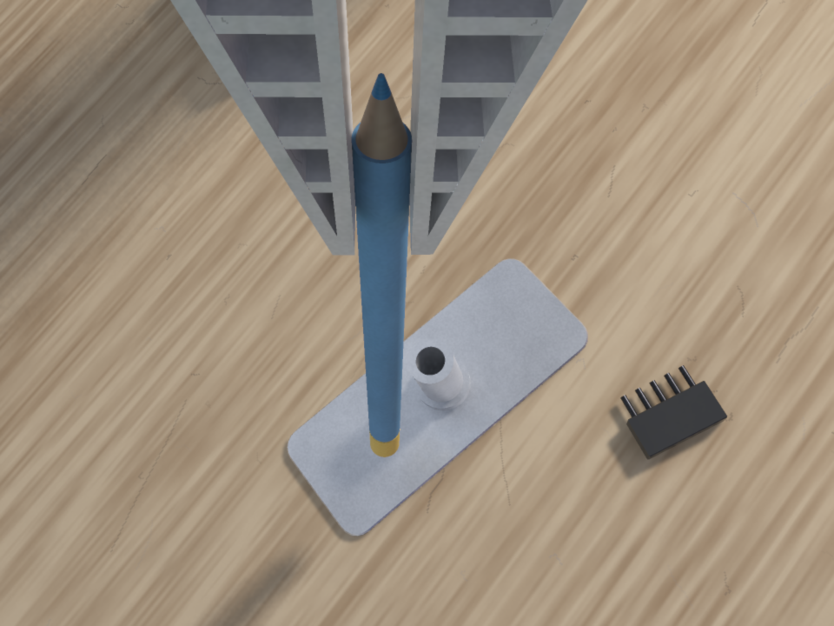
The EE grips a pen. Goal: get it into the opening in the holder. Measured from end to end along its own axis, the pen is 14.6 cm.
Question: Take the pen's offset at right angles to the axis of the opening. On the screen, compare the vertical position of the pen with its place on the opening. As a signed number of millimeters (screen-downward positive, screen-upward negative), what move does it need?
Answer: -24.6 mm

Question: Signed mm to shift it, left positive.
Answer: -13.1 mm

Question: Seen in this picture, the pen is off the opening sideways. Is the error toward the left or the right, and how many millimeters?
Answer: Toward the left, 13.1 mm

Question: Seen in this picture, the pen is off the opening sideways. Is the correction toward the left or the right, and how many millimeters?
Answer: Toward the right, 13.1 mm

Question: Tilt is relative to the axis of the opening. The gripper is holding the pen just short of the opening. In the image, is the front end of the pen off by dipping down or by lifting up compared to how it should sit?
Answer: down

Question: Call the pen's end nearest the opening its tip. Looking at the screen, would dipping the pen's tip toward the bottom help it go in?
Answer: No

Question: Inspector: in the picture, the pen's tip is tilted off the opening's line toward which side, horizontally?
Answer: Left
